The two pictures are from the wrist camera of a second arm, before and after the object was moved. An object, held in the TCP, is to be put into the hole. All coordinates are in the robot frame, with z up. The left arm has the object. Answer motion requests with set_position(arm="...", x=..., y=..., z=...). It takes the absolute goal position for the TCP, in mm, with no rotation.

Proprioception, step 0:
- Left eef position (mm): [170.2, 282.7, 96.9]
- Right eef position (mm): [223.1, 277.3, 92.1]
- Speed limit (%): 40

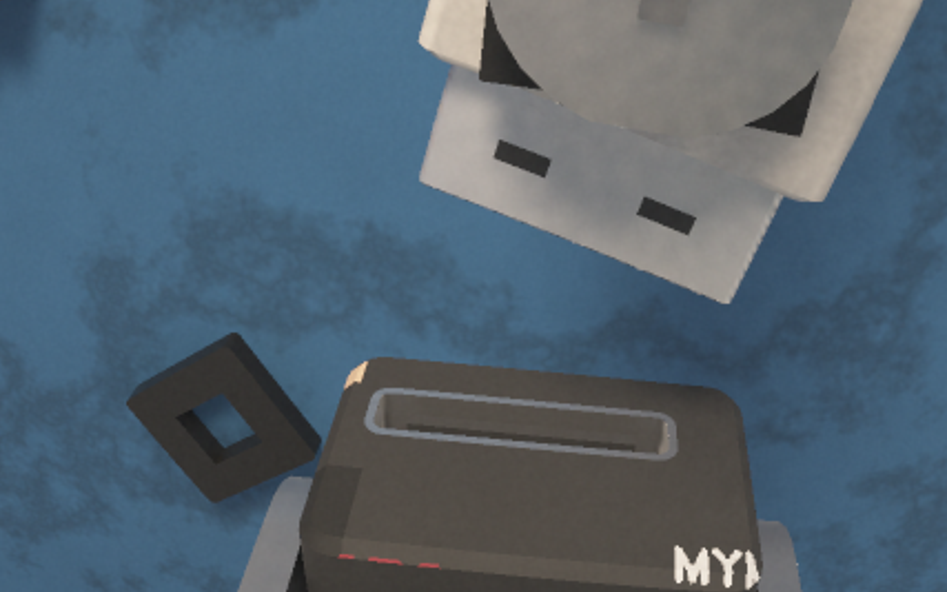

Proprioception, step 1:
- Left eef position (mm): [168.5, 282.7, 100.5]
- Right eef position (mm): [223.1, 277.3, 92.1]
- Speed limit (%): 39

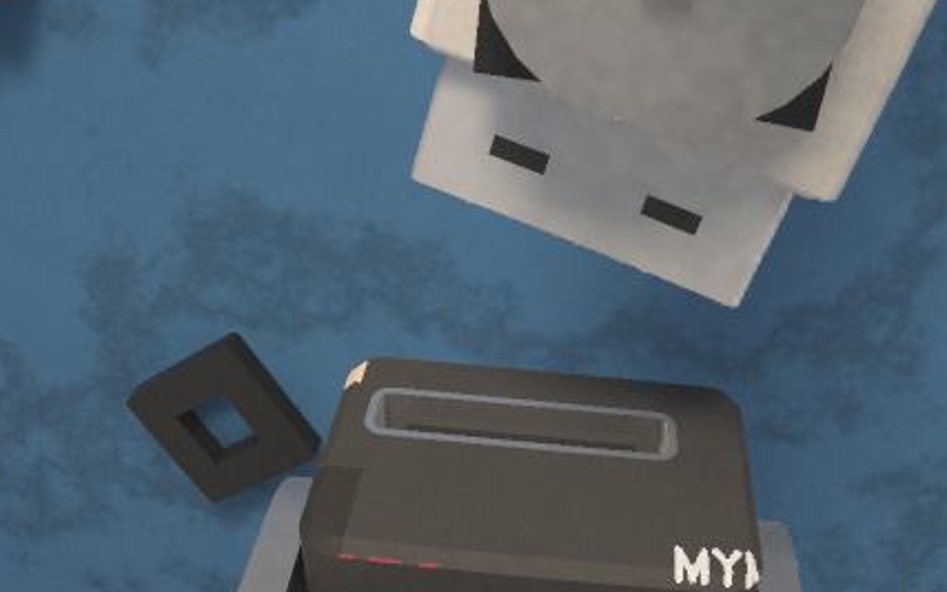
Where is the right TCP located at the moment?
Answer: [223.1, 277.3, 92.1]
